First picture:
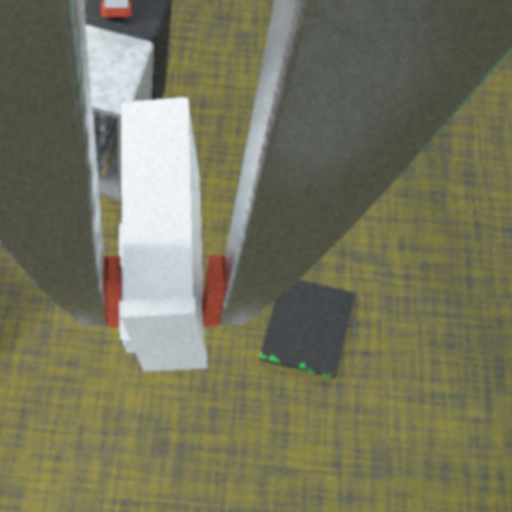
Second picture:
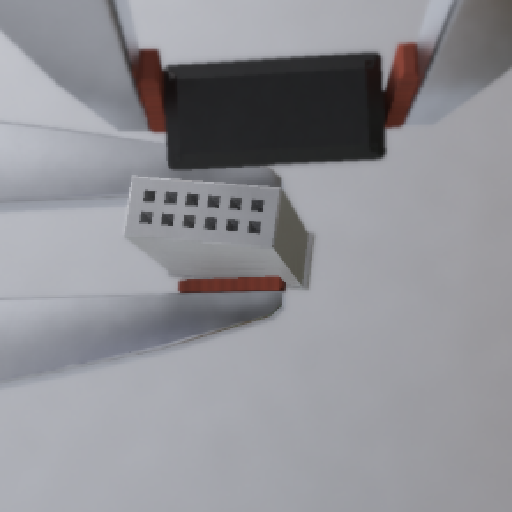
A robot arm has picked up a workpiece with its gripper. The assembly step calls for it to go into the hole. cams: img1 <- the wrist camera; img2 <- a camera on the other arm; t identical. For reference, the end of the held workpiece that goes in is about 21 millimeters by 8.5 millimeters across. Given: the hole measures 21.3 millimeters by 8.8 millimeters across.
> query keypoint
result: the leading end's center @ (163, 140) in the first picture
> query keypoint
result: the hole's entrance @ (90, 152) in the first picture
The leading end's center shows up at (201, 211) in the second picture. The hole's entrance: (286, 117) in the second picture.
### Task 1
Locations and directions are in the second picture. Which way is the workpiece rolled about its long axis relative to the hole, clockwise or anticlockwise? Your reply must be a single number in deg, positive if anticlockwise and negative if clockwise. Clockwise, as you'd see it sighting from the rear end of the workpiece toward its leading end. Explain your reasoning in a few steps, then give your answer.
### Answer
Across its leading end, its midline runs from (197, 242) to (205, 181)
Matched to the hole, that would run from (201, 242) to (201, 181)
So it's rolled about 8° anticlockwise
Answer: 8

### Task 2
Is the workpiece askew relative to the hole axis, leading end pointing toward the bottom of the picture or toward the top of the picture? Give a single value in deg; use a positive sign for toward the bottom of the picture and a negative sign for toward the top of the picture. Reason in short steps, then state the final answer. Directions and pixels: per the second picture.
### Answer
Leading end at (201, 211)
20 mm back along its center line: (230, 243)
If it were straight, that would be at (219, 204)
The difference has a component of 38.2 px toward the bottom of the picture
At about 6.6 px/mm, that's 38.2 / 6.6 = 5.8 mm
Its rear end leans asin(5.8 / 20) = 17° that way, so its leading end points toward the top of the picture
Answer: -17

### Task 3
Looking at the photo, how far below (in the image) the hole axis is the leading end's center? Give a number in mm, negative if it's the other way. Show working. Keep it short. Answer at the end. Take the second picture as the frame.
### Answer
Leading end at (201, 211), hole at (286, 117)
Gap along the axis ≈ 2.8 mm
Pushed straight in, it lands at (198, 212)
Its miss has a component of 95.1 px toward the bottom of the picture
Scale that way ≈ 7.64 px/mm
Offset = 95.1 / 7.64 = 12.4 mm
Answer: 12.4

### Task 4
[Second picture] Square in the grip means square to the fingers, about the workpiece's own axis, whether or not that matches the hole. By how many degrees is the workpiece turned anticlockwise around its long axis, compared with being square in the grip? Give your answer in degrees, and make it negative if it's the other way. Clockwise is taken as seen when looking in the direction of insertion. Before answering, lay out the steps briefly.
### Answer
Across its leading end, its midline runs from (197, 242) to (205, 181)
Square in the fingers, that would run from (201, 242) to (201, 181)
So it's rolled about 7° anticlockwise
Answer: 7

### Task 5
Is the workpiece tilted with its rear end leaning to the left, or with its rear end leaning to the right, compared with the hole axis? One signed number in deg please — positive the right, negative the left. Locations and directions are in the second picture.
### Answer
5

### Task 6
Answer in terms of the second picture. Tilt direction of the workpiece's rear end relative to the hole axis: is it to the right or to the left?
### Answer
Right
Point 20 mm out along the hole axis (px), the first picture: (48, 264)
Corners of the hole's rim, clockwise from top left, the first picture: (58, 102), (118, 118), (118, 196), (65, 182)
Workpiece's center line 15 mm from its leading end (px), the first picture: (165, 239)
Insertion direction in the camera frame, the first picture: [0.28, -0.90, 0.35]
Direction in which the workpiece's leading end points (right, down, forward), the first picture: [-0.02, -0.96, 0.29]
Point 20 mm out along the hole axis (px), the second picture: (295, 121)
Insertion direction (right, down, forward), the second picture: [-0.10, 0.07, -0.99]
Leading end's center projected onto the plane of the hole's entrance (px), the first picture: (168, 124)
